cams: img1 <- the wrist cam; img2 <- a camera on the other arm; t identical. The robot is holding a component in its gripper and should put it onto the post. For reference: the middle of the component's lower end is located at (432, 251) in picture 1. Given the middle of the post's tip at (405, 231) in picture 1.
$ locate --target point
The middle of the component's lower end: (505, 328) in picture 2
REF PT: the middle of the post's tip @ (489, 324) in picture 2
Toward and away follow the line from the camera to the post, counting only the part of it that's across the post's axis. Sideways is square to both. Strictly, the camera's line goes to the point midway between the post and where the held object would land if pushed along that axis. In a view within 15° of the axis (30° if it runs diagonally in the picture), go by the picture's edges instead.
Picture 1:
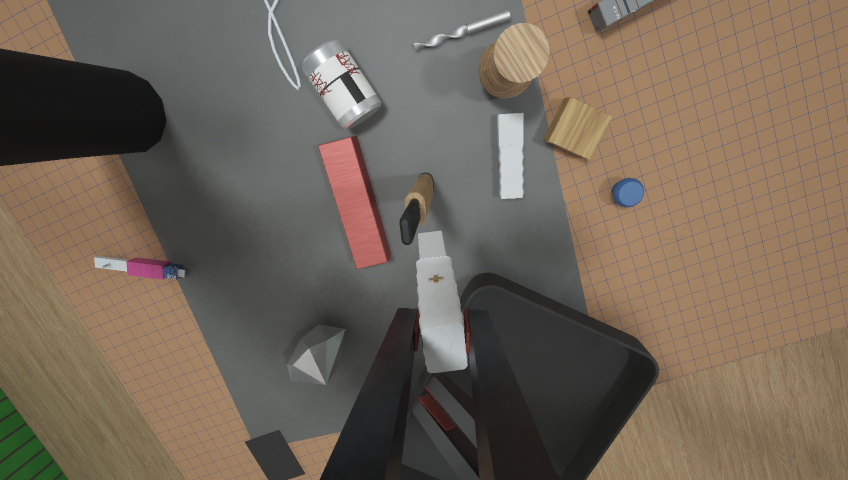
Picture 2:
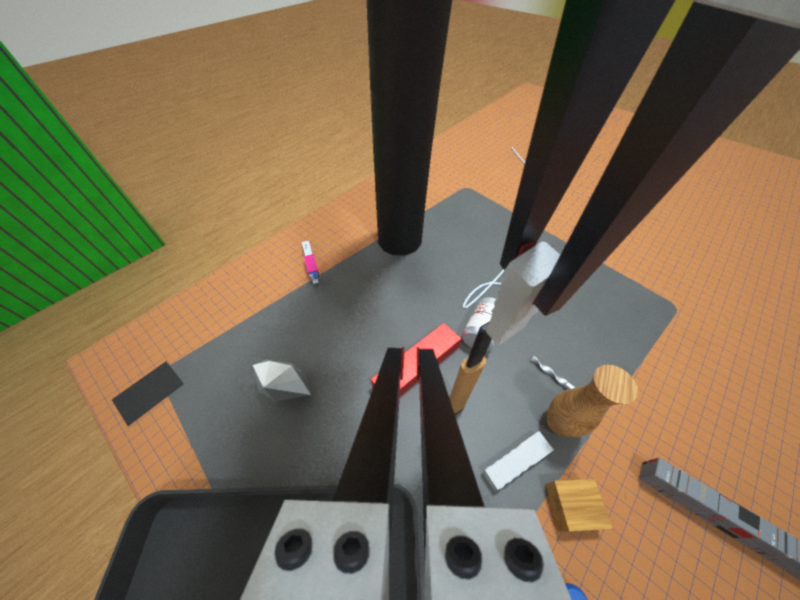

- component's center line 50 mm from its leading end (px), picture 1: (441, 324)
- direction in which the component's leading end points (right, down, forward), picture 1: [-0.05, -0.43, 0.90]
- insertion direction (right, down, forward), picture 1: [0.06, -0.27, 0.96]
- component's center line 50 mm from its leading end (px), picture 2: (529, 280)
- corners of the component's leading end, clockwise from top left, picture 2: (485, 331), (512, 312), (525, 326), (498, 346)
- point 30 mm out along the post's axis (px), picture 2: (502, 293)
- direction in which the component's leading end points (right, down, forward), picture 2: [0.11, 0.45, 0.89]
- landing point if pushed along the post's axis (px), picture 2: (497, 344)
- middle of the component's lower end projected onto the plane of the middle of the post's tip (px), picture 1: (434, 240)

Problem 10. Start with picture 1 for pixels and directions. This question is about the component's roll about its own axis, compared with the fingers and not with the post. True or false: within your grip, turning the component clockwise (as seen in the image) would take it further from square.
False

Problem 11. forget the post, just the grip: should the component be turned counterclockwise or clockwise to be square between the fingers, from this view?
clockwise

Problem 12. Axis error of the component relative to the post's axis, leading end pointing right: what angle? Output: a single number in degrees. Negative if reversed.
-9

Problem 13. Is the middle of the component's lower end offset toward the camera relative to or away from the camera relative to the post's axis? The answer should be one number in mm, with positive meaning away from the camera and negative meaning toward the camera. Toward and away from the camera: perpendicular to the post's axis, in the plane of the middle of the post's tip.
0.2

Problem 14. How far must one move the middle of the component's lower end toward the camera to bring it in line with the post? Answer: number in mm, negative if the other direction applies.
0.2

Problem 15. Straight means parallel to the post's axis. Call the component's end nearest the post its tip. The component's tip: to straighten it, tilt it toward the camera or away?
Away, by 8°.
